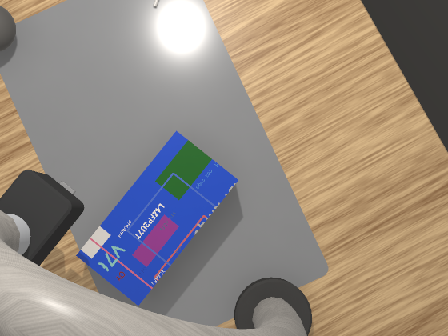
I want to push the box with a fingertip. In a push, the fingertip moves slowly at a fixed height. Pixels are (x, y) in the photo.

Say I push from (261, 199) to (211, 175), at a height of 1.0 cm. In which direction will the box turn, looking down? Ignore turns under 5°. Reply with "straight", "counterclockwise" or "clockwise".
counterclockwise
